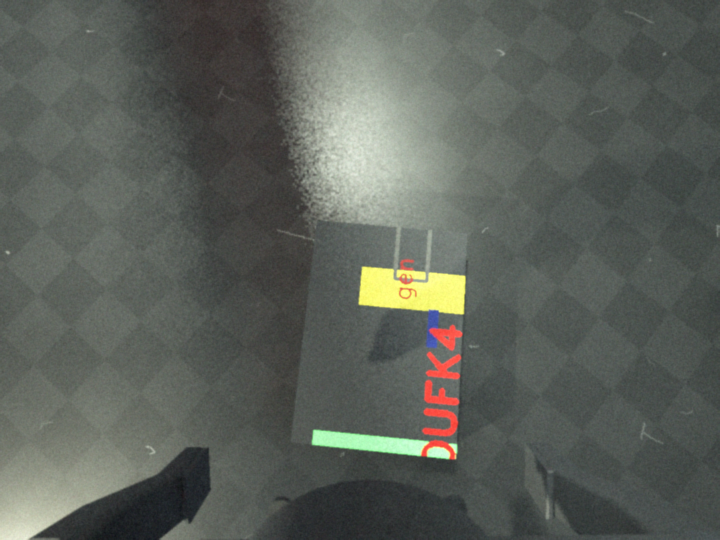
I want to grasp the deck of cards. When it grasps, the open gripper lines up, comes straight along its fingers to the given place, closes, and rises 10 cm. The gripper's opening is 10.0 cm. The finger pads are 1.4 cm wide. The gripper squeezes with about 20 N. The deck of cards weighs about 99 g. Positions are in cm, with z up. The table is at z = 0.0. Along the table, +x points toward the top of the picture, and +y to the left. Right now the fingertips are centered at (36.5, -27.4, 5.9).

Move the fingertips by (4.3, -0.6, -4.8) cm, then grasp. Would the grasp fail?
No

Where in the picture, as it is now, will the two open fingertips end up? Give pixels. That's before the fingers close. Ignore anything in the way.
(269, 337) and (492, 333)
